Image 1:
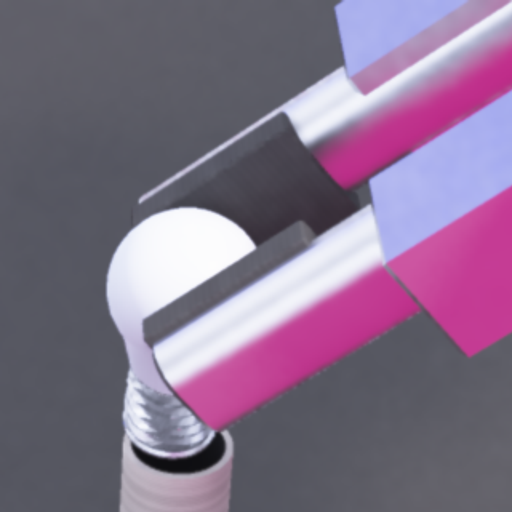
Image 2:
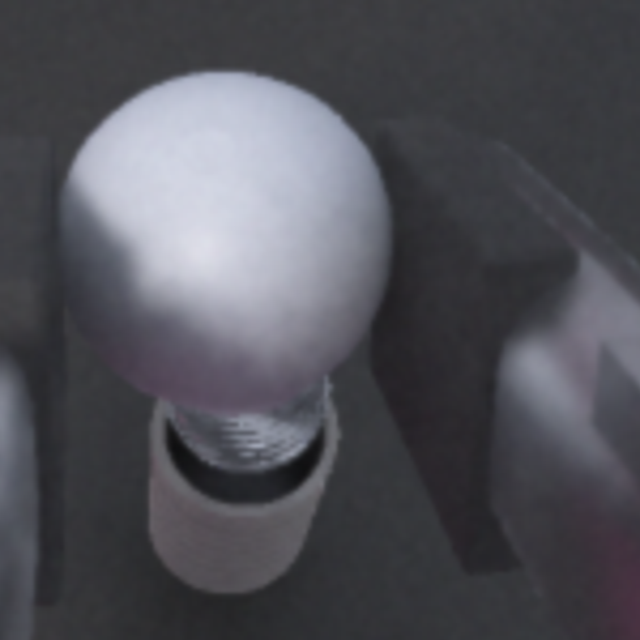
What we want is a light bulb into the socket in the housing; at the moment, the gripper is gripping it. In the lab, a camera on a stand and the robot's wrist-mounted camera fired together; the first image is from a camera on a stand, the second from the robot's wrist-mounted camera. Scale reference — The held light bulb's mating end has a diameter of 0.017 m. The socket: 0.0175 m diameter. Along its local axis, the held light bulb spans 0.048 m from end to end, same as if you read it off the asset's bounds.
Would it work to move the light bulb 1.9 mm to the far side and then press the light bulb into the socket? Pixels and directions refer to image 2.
Not yet. That move goes the wrong way. Swing the light bulb's back end 7° right and 4° to the far side, pivoting on its lower end. Move the light bulb 1.9 mm to the near side. Then guide it straight in.
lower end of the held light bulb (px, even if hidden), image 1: [168, 427]
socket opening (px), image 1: [178, 444]
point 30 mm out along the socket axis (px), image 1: [186, 311]
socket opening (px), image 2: [245, 429]
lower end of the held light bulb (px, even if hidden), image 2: [249, 399]
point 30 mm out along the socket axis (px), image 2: [270, 295]
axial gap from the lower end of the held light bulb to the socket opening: 3.8 mm
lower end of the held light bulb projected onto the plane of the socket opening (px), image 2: [246, 413]
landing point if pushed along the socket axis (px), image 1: [167, 443]
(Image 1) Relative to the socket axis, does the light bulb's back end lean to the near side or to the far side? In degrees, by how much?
near side, 8°
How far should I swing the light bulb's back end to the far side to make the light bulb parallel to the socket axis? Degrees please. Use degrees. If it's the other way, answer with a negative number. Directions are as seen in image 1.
+8
